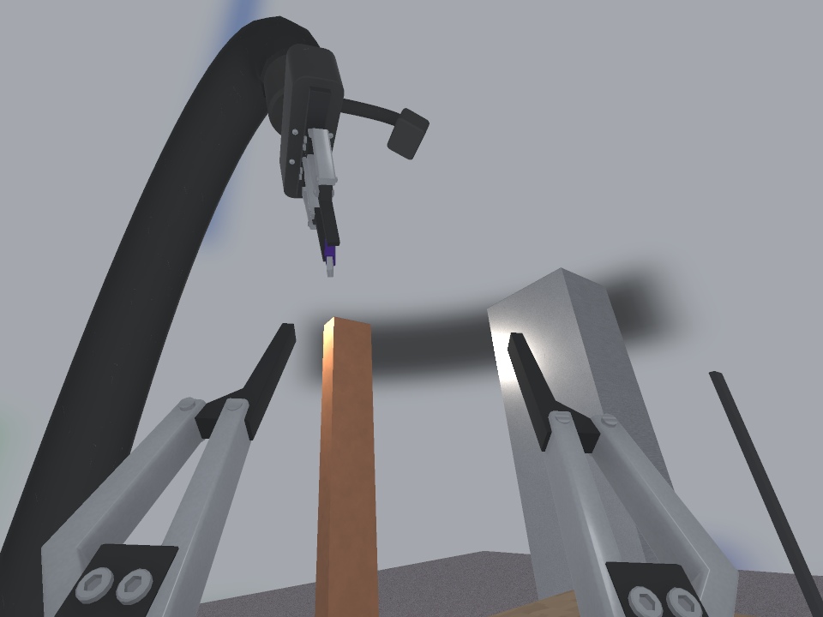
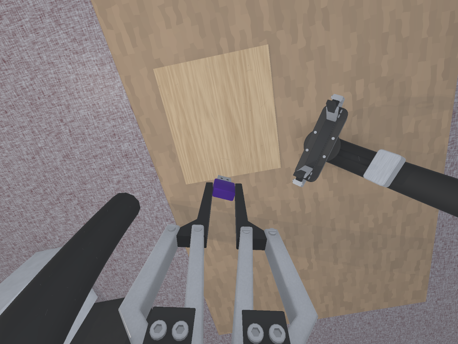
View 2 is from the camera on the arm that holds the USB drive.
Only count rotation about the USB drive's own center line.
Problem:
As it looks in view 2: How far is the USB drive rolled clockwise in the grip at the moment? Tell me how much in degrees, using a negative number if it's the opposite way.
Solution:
13

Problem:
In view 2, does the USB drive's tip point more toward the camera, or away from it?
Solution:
Away

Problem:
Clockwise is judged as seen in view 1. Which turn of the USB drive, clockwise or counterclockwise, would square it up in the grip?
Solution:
Clockwise
